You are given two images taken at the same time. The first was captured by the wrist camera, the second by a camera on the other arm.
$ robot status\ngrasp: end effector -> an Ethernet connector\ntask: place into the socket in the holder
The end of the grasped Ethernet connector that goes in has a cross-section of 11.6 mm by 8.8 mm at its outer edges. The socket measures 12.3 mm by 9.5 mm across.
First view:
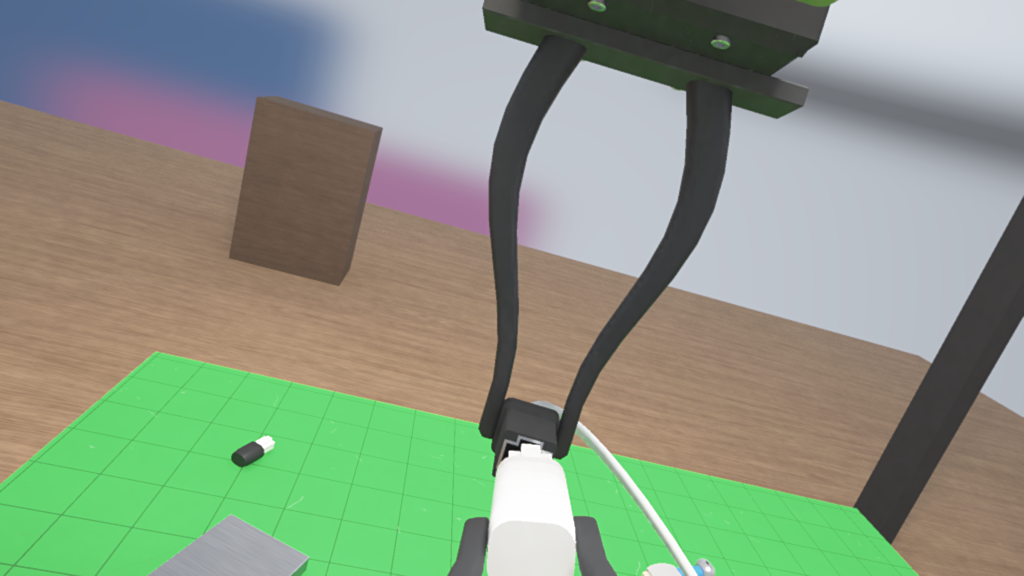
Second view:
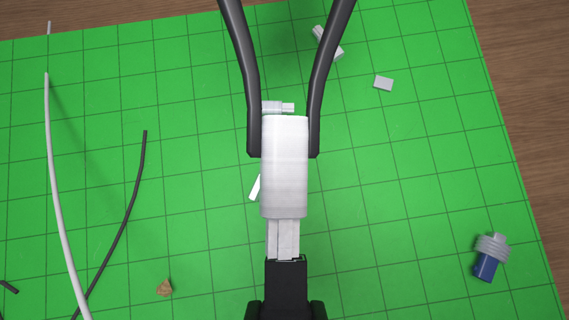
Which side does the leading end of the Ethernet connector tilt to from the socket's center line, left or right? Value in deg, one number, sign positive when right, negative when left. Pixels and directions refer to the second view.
-1
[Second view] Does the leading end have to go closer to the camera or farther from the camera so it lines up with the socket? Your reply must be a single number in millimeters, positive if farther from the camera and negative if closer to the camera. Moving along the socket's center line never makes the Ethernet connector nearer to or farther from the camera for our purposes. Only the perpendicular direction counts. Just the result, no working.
-0.2
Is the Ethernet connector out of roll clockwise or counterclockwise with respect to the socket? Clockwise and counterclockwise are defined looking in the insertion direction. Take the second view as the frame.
Counterclockwise
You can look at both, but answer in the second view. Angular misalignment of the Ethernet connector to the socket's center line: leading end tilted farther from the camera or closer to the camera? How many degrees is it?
Farther, 6°
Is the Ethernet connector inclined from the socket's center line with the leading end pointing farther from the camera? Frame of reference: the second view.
Yes
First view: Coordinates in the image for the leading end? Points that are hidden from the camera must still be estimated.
[529, 464]
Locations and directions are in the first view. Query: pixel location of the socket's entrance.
[524, 460]
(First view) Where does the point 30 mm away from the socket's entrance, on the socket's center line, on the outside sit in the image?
[522, 519]
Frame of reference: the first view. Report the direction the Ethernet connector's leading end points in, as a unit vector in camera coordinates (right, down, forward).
[0.02, -0.03, 1.00]
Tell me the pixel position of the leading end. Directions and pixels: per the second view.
[281, 255]
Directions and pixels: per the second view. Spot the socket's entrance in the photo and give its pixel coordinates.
[285, 257]
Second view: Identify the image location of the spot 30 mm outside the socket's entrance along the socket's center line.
[285, 177]
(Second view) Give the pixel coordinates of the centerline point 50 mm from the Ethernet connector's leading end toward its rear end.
[284, 122]
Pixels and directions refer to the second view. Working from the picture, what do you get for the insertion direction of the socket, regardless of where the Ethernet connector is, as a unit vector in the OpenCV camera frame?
[0.00, 1.00, -0.10]
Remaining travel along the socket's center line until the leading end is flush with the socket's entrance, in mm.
0.8 mm
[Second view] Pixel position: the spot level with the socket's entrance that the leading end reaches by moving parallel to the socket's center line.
[281, 257]
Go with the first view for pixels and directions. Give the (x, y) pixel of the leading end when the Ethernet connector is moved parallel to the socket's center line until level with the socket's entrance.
[529, 462]
